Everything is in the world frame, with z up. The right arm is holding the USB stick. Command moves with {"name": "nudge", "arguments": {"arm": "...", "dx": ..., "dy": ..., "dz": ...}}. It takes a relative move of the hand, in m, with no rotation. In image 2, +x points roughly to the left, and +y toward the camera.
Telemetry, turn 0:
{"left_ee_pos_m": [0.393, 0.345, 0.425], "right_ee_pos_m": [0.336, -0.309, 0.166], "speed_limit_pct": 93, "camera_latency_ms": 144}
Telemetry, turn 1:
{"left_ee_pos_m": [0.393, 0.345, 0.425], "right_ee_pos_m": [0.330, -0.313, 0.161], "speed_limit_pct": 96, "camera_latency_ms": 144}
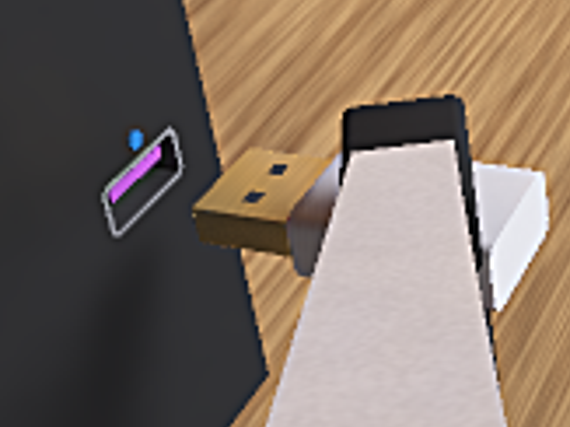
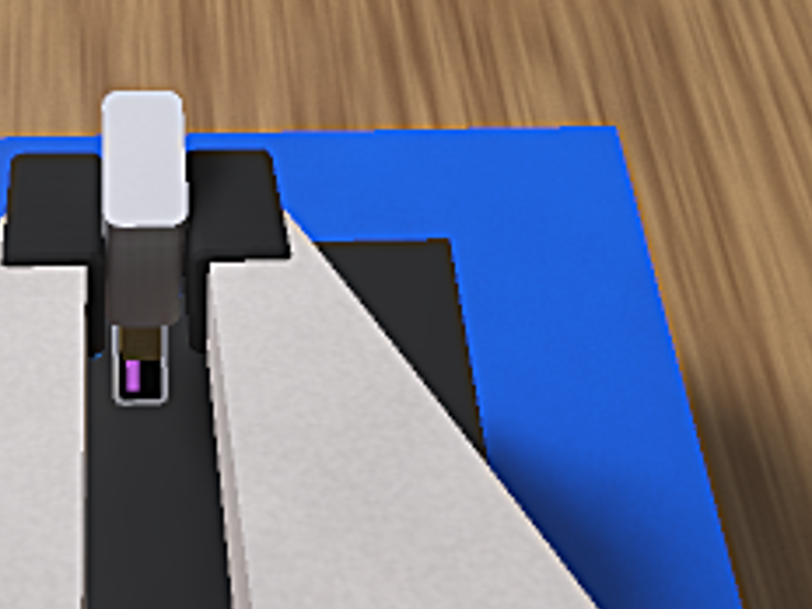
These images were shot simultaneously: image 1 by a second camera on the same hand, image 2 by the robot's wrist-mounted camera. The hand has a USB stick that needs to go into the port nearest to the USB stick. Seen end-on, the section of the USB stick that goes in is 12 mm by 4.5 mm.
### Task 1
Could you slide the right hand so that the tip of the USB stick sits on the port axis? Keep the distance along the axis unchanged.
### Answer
{"name": "nudge", "arguments": {"arm": "right", "dx": 0.000, "dy": 0.000, "dz": 0.000}}
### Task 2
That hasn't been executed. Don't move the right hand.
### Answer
{"name": "nudge", "arguments": {"arm": "right", "dx": 0.000, "dy": 0.000, "dz": 0.000}}
